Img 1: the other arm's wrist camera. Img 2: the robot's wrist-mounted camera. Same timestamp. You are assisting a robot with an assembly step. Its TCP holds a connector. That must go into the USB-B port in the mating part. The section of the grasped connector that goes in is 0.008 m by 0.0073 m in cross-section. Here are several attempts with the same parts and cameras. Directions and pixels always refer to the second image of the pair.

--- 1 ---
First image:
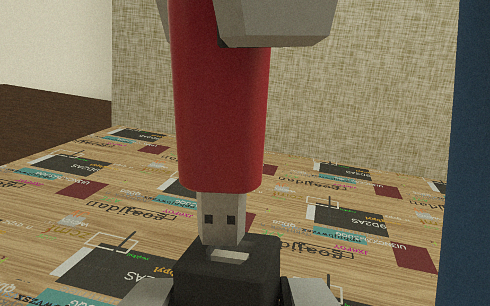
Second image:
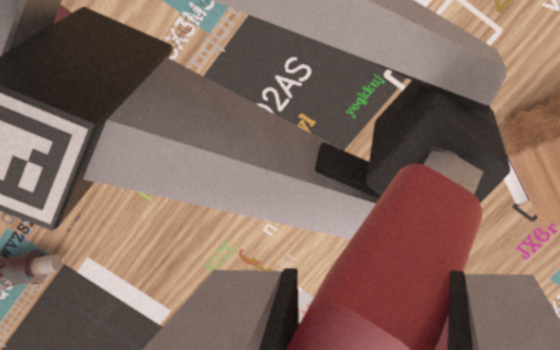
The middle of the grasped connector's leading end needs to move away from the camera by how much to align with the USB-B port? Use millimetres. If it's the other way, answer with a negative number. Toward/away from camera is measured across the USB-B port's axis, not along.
0.9
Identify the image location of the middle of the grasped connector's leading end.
x=446, y=180

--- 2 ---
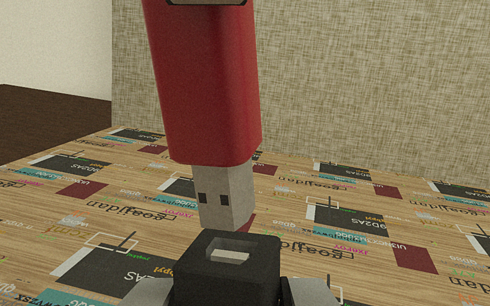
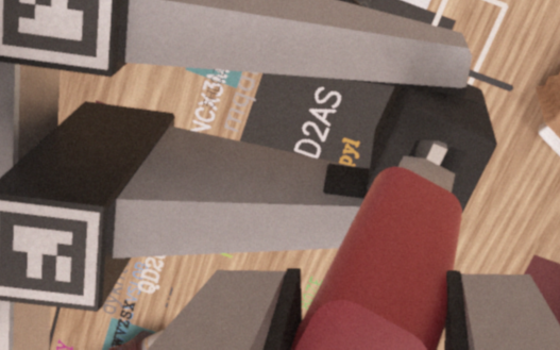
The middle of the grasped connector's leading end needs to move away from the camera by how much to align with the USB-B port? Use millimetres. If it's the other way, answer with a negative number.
0.7
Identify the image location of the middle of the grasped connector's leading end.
x=418, y=185

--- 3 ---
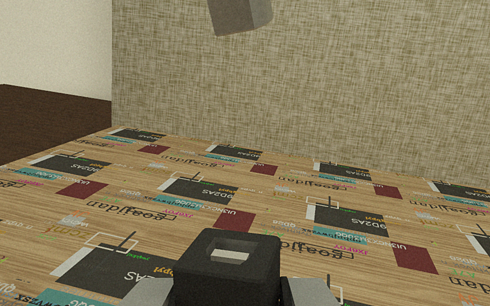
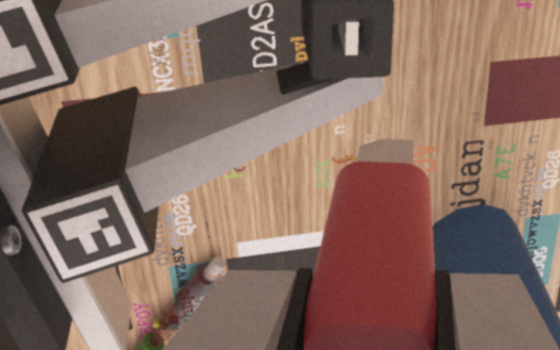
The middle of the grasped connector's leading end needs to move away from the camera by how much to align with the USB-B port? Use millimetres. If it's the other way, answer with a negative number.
-2.7
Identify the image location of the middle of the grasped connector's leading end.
x=385, y=165

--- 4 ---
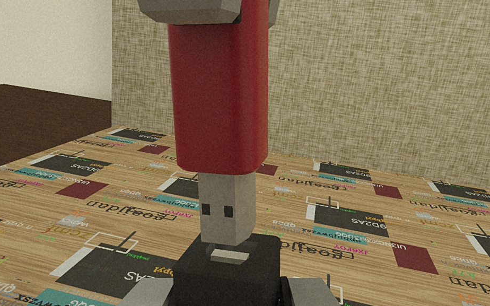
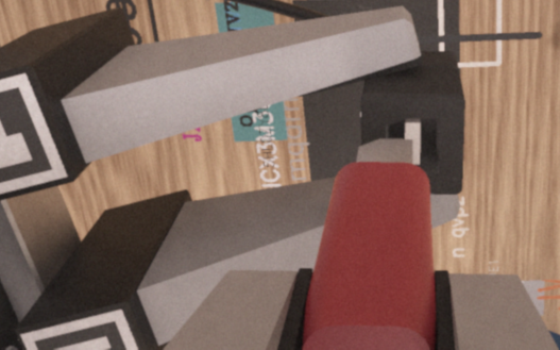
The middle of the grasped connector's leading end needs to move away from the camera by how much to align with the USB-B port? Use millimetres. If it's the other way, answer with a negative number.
-0.8
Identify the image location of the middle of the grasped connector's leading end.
x=385, y=165

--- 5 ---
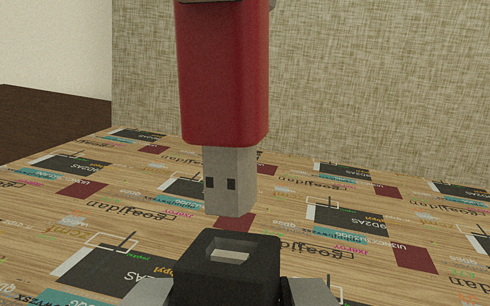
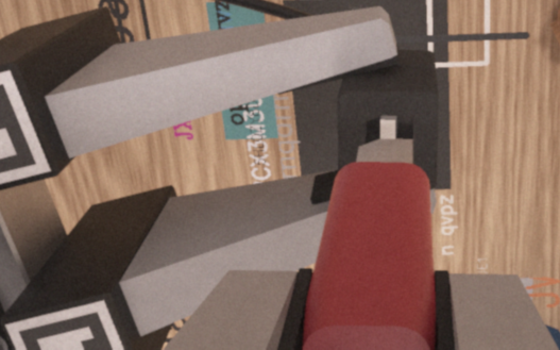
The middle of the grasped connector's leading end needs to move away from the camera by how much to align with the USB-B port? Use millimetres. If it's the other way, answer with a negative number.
0.0
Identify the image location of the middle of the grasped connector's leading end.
x=385, y=165

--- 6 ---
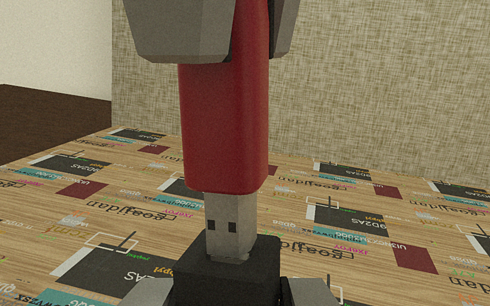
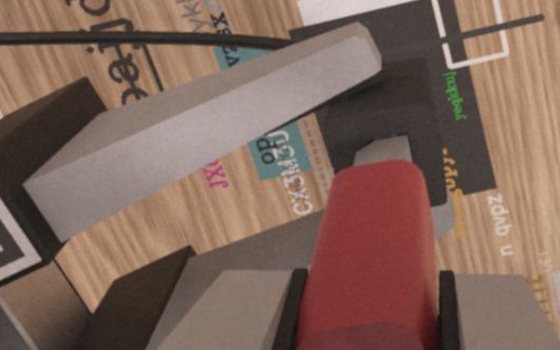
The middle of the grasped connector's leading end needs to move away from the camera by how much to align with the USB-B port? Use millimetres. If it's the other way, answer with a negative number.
0.1
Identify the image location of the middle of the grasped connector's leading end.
x=386, y=165
